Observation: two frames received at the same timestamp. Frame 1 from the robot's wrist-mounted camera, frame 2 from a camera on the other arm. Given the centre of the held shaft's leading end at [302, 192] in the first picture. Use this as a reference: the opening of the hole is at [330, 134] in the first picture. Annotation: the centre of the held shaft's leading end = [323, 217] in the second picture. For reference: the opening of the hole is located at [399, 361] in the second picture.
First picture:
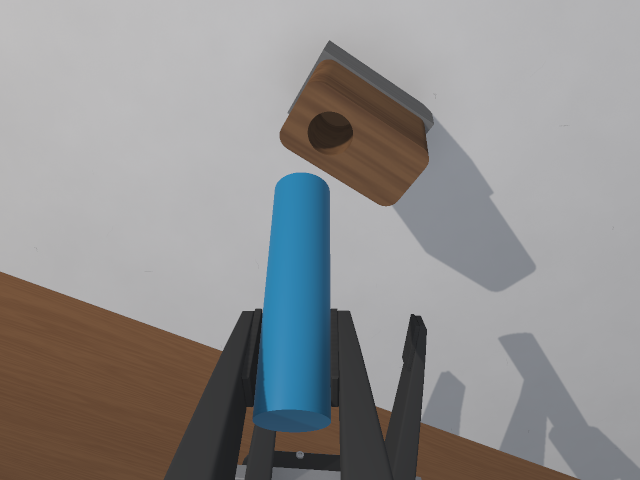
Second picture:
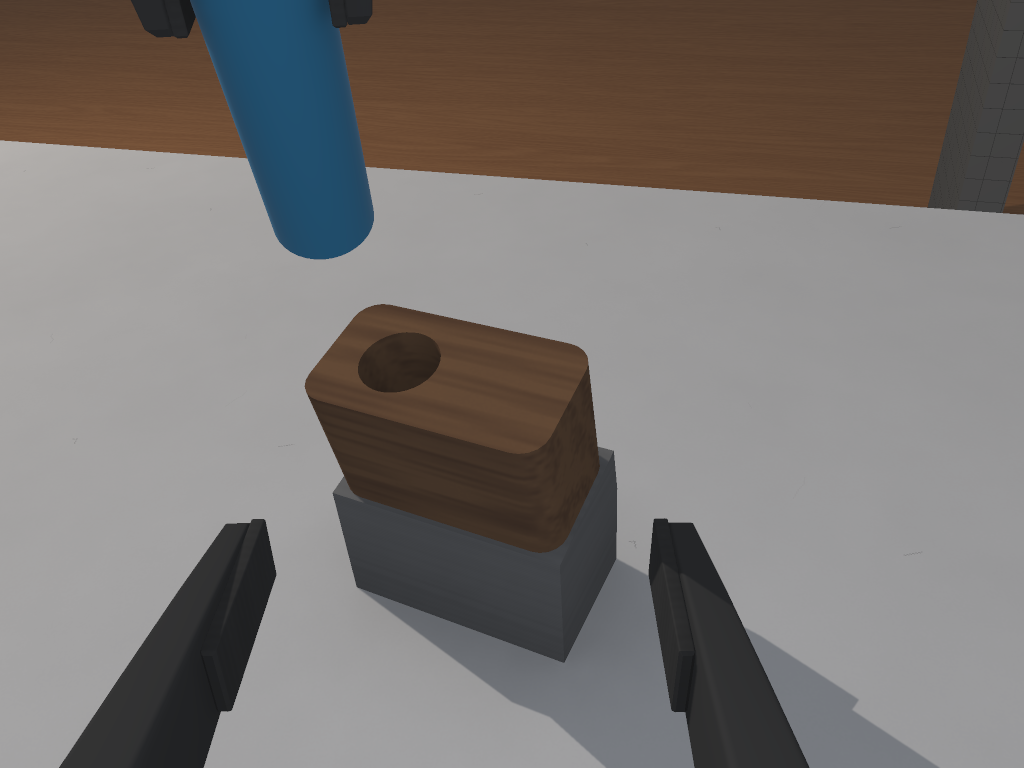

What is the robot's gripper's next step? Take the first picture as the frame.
Tilt the held shaft's back end 12° left and 15° toward the camera, pivoting on its tip. Move the held shaft 0.003 m right and 0.006 m toward the camera. Then guide it straight in.
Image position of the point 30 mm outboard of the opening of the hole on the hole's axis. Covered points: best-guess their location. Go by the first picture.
[321, 160]
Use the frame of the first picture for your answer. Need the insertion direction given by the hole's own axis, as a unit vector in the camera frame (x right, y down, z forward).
[0.13, -0.56, 0.81]
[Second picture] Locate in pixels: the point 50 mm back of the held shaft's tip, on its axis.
[272, 30]
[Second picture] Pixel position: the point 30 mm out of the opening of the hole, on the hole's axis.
[369, 272]
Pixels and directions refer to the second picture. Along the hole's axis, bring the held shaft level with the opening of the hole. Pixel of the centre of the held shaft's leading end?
[380, 377]
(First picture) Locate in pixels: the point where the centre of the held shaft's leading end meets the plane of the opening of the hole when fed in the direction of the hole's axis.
[320, 142]
